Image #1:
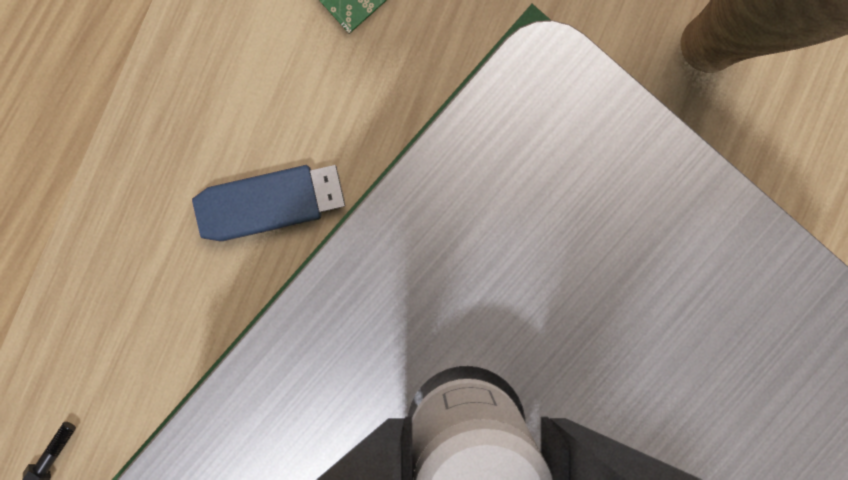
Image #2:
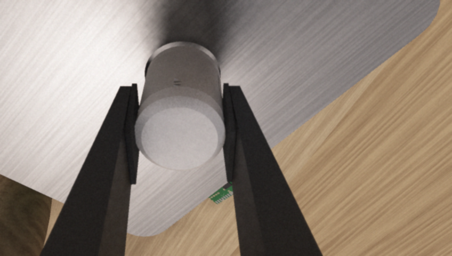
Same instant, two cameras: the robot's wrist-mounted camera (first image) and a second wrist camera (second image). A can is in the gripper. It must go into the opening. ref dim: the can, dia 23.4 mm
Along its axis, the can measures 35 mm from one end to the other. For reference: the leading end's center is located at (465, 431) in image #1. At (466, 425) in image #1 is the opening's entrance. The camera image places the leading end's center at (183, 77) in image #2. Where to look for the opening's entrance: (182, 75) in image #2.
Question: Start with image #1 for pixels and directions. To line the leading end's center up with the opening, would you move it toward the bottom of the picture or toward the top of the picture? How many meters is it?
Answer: Up, 0.0008 m

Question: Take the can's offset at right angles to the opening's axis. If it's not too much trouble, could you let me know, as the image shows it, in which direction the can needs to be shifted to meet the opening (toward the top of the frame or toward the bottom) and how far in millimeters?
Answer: Toward the top of the frame, 0.8 mm
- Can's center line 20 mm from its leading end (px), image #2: (181, 109)
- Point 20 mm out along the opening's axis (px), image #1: (472, 450)

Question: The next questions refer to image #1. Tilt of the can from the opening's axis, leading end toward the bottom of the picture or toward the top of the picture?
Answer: Up

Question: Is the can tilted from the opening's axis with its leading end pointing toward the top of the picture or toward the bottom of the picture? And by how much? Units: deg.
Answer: Up, 5 degrees

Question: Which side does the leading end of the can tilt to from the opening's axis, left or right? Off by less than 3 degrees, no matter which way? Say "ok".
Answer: ok
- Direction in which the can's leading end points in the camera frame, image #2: [-0.05, -0.56, 0.83]
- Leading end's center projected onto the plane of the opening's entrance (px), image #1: (465, 429)
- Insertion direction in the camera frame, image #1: [0.00, 0.00, 1.00]
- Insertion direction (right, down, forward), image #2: [-0.09, -0.63, 0.77]
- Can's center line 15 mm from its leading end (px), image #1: (473, 458)
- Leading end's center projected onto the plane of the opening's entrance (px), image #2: (183, 73)
